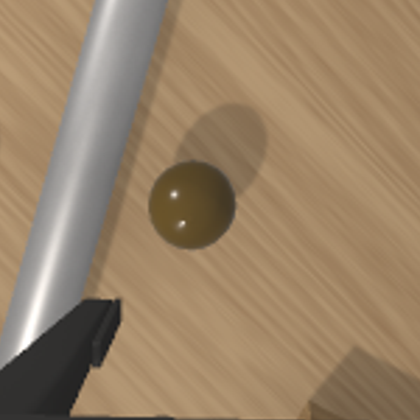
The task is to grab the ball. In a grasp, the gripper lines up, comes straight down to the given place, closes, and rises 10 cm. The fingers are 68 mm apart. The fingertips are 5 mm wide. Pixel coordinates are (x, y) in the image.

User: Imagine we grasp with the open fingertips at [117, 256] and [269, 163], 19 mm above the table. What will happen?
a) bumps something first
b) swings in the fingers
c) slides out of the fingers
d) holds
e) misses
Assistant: d
